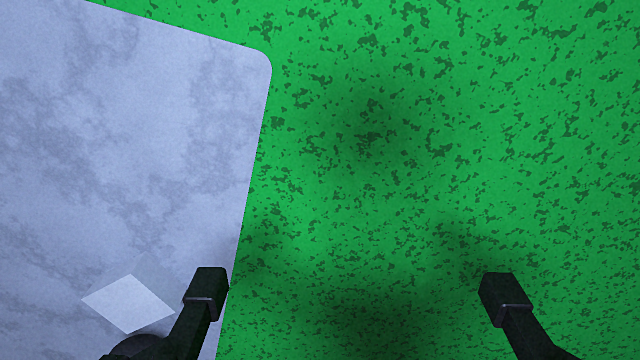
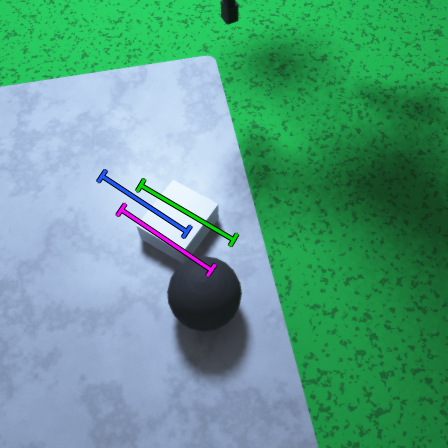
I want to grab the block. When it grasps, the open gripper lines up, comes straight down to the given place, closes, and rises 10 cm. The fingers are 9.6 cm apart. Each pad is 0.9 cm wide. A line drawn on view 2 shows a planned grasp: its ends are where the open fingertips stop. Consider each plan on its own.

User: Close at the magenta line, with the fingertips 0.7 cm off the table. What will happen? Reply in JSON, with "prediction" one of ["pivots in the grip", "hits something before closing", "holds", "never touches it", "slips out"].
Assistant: {"prediction": "hits something before closing"}

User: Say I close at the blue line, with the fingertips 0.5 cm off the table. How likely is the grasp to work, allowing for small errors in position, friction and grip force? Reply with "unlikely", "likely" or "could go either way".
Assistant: unlikely

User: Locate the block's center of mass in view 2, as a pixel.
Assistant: (178, 221)
